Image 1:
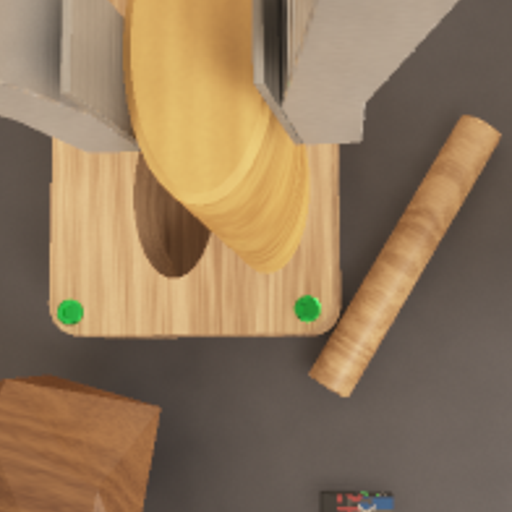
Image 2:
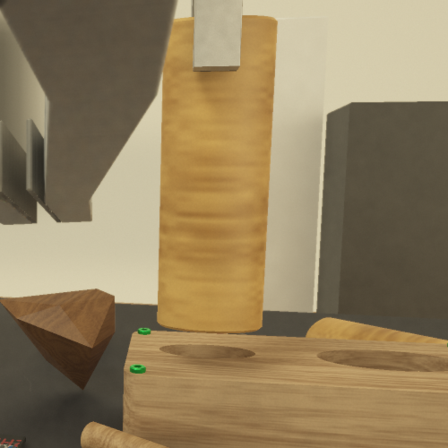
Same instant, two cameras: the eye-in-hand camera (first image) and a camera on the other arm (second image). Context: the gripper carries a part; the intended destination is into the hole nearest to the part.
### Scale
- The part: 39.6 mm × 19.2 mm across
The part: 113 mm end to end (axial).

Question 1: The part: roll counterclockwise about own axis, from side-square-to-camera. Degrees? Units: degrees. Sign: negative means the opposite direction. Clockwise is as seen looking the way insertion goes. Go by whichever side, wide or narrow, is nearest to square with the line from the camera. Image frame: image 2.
4

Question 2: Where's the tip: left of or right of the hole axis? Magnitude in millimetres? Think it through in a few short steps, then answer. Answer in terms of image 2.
Tip at (208, 326), hole at (206, 351)
Gap along the axis ≈ 16.9 mm
Pushed straight in, it lands at (207, 368)
Its miss has a component of 1.3 px right
Scale that way ≈ 2.5 px/mm
Offset = 1.3 / 2.5 = 0.5 mm
Answer: 0.5 mm right

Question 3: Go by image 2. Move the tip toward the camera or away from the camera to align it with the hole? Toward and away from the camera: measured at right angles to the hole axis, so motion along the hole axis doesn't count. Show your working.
Image 2: tip at (208, 326), hole at (206, 351)
Image 1: tip at (266, 184), hole at (174, 193)
Let g be the gap along the axis, d the offset away from image 2's camera, and s the offset to the right in image 2
s ≈ 0.5 mm
In image 2 it looks 9.5 mm out along the axis: 0.96 g + 0.28 d = 9.5
In image 1 it looks -15.5 mm out along the axis: 0.25 g + 0.83 d + 0.5 s = -15.5
Solving: g = 16.9 mm, d = -24.1 mm
Answer: away

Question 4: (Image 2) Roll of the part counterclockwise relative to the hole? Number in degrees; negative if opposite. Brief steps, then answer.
Across its tip, its midline runs from (161, 324) to (257, 328)
Matched to the hole, that would run from (161, 324) to (257, 328)
So it's rolled about 0°
Answer: 0

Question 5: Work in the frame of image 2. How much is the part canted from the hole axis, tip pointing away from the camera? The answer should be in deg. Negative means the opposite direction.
3

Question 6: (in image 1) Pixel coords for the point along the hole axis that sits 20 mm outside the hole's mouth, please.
(155, 180)

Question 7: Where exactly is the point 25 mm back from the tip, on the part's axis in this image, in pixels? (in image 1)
(257, 164)

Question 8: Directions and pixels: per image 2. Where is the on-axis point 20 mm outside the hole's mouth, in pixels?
(208, 305)

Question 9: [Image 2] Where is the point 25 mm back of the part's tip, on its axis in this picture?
(211, 262)

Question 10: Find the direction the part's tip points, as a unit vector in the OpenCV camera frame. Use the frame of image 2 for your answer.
[0.00, 0.99, 0.17]

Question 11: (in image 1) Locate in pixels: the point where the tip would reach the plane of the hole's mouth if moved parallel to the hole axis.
(275, 195)

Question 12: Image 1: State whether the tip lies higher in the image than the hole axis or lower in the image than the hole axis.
lower

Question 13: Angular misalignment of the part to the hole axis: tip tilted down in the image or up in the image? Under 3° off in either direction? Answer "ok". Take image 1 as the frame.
ok
